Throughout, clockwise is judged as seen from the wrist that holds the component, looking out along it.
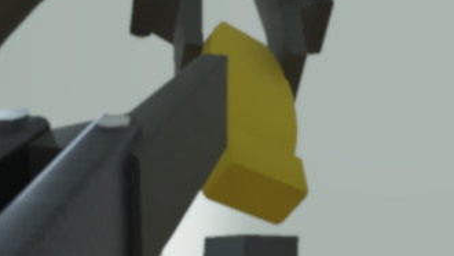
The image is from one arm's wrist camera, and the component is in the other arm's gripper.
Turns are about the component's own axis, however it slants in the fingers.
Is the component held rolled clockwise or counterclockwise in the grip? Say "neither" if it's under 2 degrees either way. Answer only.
Counterclockwise
